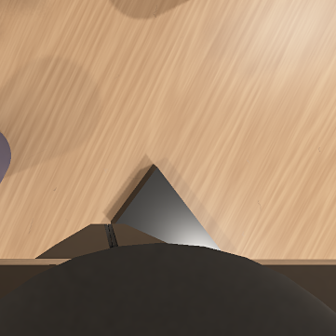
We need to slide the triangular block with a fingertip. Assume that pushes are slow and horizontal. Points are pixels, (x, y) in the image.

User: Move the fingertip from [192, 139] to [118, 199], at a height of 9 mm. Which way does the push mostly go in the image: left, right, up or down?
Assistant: left

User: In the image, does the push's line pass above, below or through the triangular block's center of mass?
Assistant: Above it

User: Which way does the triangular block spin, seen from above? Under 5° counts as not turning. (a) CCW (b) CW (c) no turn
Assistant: a
